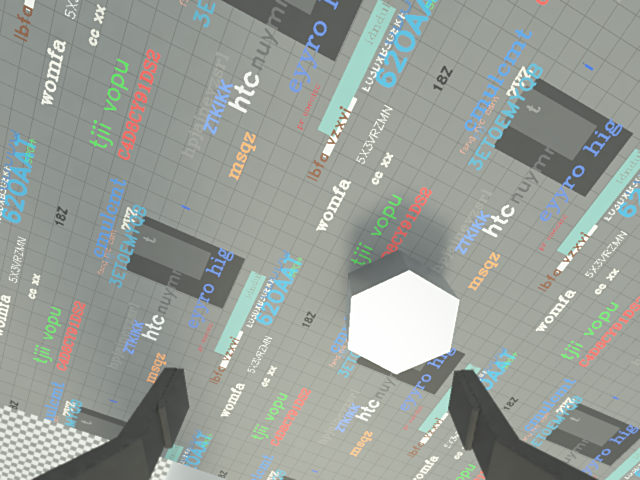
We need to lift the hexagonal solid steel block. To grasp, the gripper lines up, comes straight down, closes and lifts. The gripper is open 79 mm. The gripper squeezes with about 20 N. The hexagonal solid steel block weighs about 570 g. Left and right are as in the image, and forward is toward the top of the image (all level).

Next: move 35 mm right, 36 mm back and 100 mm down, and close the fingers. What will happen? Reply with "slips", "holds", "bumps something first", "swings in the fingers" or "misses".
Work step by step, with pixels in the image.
Open fingertips: (311, 313) and (446, 313)
Their height above the table: 8 mm
Way in: clear.
The fingers overlap it by 19 mm from their tips.
Width at the pads: 55 mm
Once gripped, the pads press on it head-on.
Weight: about 570 g
Center of mass: (397, 311), 5 mm horizontally from the middle of where it's gripped
The pads can hold that.
Answer: holds

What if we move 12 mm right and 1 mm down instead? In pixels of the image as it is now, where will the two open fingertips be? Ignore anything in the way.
(226, 385) and (487, 387)

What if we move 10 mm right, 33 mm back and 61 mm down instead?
(259, 349) and (422, 350)
